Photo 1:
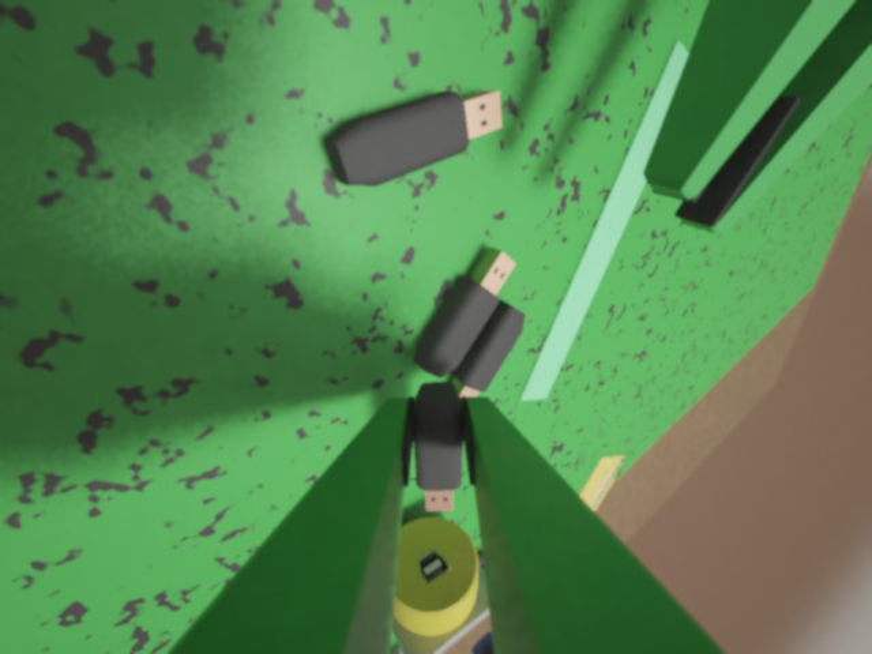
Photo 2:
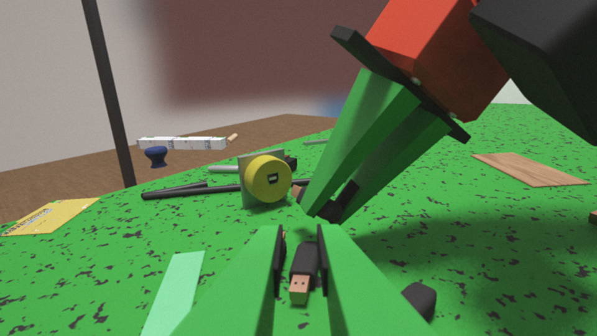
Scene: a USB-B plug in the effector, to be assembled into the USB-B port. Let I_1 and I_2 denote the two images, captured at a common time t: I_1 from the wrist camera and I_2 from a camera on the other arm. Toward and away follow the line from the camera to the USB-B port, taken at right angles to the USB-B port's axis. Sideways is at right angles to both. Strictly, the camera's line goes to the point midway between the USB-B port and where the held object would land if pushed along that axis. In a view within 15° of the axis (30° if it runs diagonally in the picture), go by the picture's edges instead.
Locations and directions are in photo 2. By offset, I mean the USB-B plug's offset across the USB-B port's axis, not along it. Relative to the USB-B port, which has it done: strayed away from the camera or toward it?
toward
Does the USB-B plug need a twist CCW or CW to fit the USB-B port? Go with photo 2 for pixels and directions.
It needs a 33° twist CCW.
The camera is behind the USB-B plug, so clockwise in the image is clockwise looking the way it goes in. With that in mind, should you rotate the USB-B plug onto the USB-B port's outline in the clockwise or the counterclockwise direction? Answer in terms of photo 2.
Rotate it in the counterclockwise direction.
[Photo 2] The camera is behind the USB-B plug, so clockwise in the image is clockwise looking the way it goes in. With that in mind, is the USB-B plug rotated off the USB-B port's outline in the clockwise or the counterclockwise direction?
It's rotated off in the clockwise direction.
